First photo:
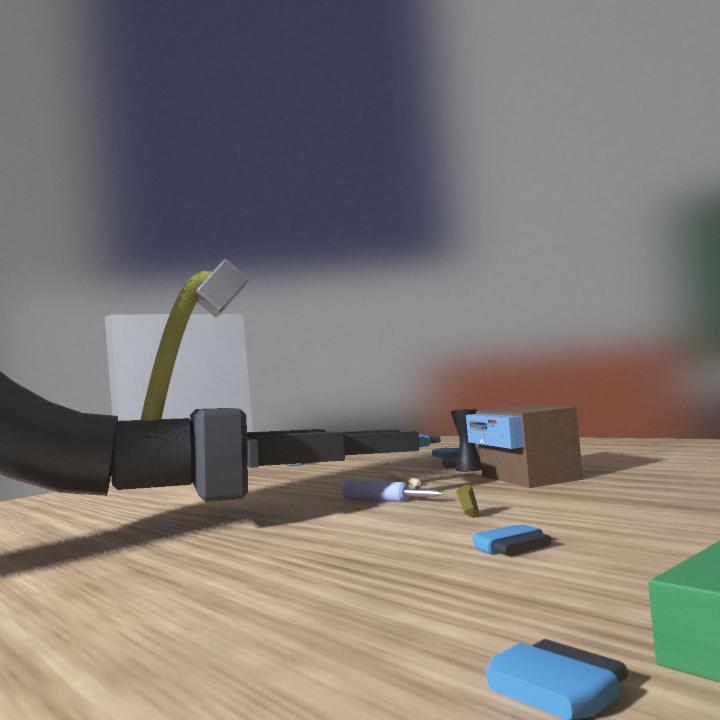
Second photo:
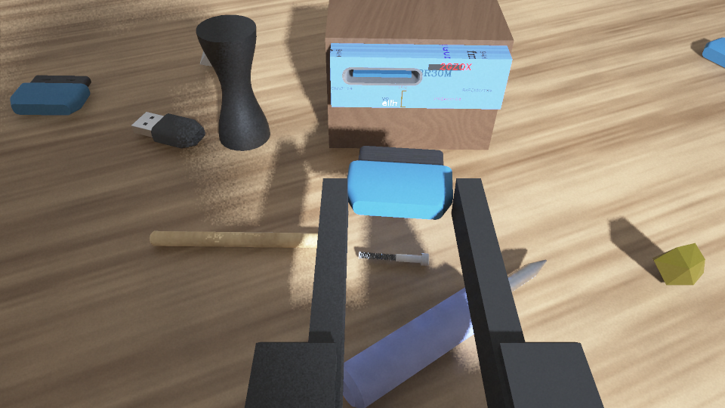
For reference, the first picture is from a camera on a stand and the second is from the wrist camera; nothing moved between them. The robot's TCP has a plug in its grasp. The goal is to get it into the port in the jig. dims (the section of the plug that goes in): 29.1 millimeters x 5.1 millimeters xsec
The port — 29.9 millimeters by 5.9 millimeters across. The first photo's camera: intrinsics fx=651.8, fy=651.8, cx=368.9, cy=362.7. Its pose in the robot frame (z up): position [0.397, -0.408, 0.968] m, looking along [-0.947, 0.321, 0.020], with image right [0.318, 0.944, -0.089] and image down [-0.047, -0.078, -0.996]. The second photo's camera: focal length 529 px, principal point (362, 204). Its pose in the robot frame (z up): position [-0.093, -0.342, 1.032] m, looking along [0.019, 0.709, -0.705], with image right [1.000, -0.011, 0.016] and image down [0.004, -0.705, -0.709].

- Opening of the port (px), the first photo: (478, 425)
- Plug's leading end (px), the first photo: (434, 438)
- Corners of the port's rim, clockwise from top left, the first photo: (469, 421), (486, 423), (487, 430), (470, 428)
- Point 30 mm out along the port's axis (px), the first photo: (444, 430)
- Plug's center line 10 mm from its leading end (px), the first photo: (422, 439)
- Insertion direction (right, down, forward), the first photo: [0.95, -0.08, 0.31]
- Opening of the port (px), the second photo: (382, 76)
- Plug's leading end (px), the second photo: (401, 153)
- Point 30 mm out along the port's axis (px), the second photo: (384, 121)
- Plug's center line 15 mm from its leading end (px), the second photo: (399, 182)
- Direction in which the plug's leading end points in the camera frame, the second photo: [0.09, -0.71, 0.69]
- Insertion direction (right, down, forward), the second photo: [0.00, -0.71, 0.71]
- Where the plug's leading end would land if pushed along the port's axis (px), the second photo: (396, 87)
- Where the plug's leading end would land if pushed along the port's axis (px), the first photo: (482, 432)
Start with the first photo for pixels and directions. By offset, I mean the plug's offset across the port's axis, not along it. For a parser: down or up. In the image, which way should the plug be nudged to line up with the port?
up
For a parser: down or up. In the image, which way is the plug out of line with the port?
down
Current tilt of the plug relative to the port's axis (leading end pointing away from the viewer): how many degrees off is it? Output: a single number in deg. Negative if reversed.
-5
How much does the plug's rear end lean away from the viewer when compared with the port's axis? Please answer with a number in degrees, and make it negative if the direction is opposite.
5
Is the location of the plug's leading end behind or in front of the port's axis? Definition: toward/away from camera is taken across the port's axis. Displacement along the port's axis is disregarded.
In front
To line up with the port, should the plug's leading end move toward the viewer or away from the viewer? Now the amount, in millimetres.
5.2 mm away
